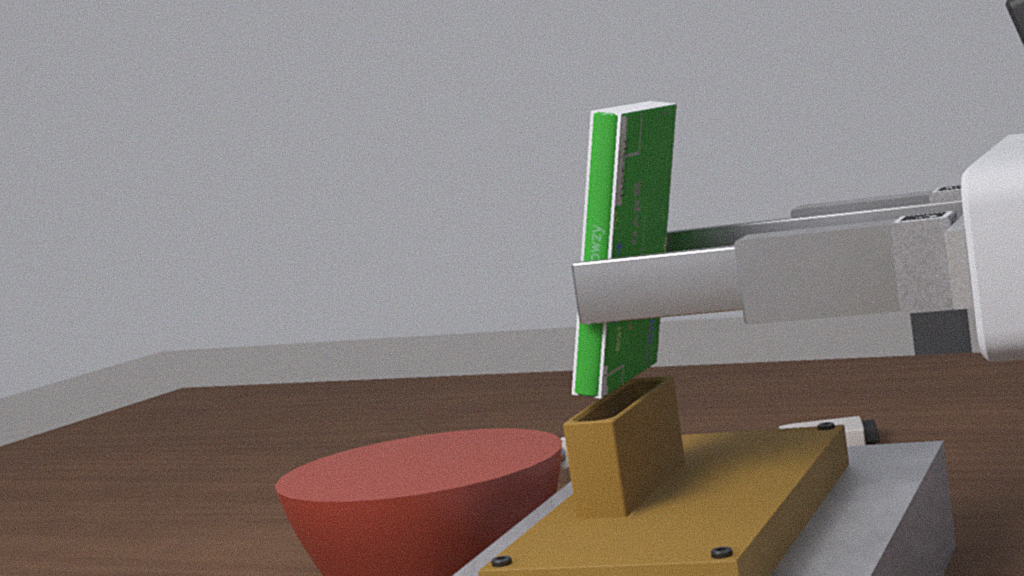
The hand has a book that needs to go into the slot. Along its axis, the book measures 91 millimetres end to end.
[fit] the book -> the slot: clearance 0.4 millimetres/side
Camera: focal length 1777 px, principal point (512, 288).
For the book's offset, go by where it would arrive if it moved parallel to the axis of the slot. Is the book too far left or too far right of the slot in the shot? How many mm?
Left, 0.6 mm
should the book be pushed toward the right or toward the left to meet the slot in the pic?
toward the right
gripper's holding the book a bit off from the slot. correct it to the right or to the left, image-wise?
to the right
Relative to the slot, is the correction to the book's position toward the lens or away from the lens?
Toward the lens
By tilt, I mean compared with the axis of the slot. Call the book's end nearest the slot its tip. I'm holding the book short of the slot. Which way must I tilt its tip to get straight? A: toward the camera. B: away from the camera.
A
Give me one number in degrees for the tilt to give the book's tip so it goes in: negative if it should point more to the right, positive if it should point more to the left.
-11.7°
